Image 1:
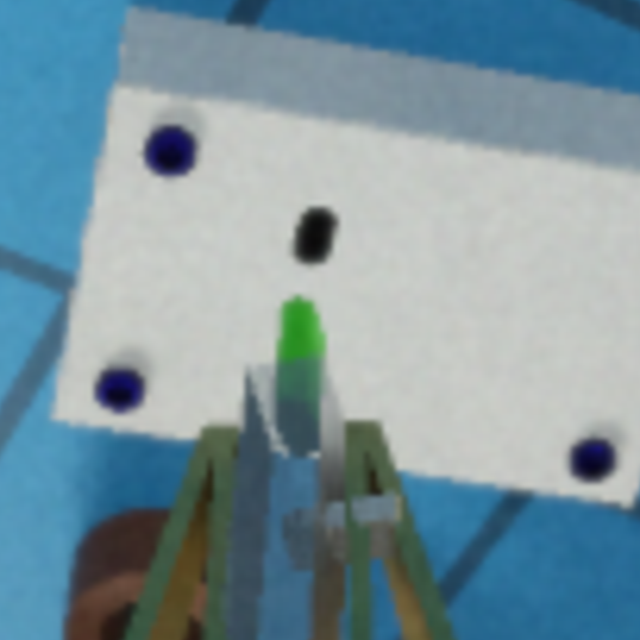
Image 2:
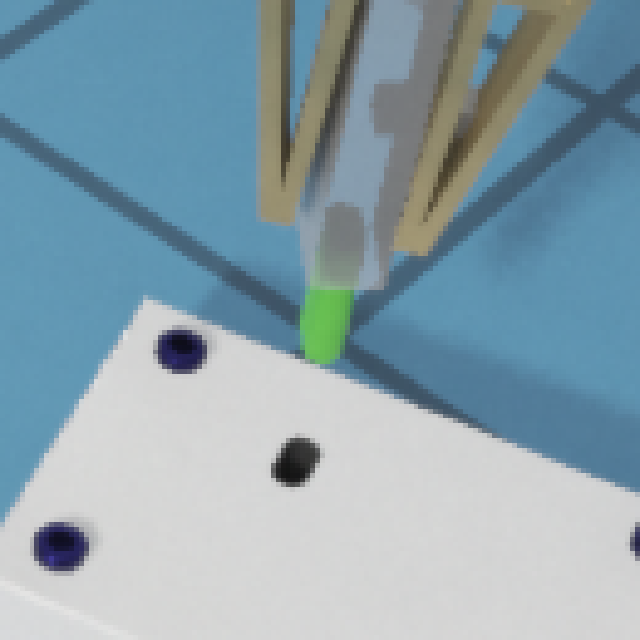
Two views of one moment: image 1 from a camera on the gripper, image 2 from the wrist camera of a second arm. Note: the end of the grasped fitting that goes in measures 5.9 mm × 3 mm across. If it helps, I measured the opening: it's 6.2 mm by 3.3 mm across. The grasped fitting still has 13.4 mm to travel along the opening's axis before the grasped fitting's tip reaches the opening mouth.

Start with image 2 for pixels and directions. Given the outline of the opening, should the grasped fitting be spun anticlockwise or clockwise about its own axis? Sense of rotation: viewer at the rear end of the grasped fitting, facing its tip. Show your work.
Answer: Across its tip, its midline runs from [301, 339] to [338, 340]
Matched to the opening, that would run from [302, 334] to [337, 346]
So it's rolled about 26° anticlockwise
=> clockwise
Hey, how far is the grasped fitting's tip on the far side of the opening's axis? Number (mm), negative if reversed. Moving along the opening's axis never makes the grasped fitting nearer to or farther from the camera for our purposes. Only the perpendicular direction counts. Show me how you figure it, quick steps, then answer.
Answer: Image 2: tip at [319, 340], opening at [295, 462]
Image 1: tip at [303, 324], opening at [314, 236]
Let g be the gap along the axis, d the offset away from image 2's camera, and s the offset to the right in image 2
s ≈ -1.0 mm
In image 2 it looks 10.2 mm out along the axis: 0.69 g + 0.72 d = 10.2
In image 1 it looks 7.0 mm out along the axis: 0.6 g - 0.8 d + 0.04 s = 7.0
Solving: g = 13.4 mm, d = 1.3 mm
=> 1.3
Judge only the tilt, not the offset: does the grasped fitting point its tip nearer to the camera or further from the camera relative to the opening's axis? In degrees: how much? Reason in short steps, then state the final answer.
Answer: If it were straight, the grasped fitting would be seen about 46° from end-on
It's seen about 47° from end-on
Its rear end leans 47 - 46 = 1° further from the camera, so its tip points nearer to the camera
=> nearer, 1 degree
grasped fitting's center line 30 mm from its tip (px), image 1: [285, 600]
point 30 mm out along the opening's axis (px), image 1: [315, 483]
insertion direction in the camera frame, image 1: [-0.03, -0.50, 0.87]
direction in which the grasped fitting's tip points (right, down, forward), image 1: [0.01, -0.48, 0.88]
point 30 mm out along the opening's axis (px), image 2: [372, 206]
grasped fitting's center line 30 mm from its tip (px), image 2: [388, 49]
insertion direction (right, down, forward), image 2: [-0.06, 0.65, 0.75]
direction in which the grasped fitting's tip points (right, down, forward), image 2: [-0.03, 0.68, 0.73]
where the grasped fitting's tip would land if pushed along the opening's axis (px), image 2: [288, 448]
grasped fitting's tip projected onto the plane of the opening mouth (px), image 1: [304, 223]
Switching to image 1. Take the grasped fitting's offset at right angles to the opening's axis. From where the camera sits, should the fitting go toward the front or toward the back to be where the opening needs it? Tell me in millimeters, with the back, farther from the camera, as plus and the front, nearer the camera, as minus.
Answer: +1.4 mm
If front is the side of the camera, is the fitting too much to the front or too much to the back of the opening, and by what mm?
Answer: Too much to the front, 1.4 mm.
